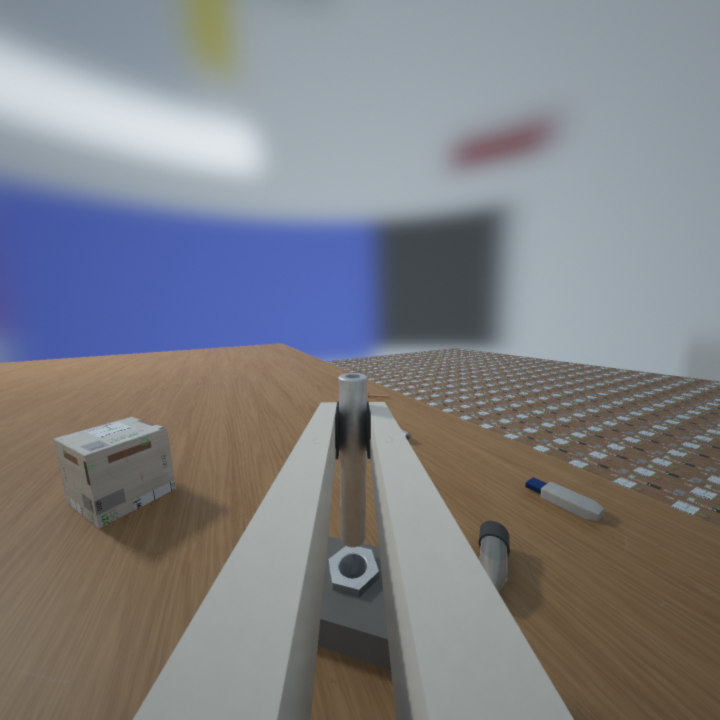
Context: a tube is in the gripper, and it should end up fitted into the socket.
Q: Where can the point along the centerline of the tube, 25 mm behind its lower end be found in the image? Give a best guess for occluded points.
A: [353, 486]

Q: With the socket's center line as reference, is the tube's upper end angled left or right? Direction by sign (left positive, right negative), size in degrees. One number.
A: -2

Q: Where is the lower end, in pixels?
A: [353, 536]

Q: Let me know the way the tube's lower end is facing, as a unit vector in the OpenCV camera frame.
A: [0.00, 0.98, 0.21]

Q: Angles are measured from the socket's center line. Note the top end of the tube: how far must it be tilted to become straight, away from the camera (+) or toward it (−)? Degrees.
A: 3°

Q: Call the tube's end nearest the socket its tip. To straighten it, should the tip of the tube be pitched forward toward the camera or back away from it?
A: The tip should be pitched forward toward the camera.

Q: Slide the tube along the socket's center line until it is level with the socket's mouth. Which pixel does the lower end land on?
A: [354, 582]

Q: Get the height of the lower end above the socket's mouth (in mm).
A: 24 mm

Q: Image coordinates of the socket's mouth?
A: [353, 565]

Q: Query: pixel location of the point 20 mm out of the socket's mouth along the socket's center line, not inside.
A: [351, 528]

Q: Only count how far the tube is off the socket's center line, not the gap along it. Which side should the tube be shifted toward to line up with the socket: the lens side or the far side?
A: the far side

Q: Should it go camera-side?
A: No.

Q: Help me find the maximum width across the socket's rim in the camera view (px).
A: 28 px

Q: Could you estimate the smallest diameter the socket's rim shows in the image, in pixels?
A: 24 px
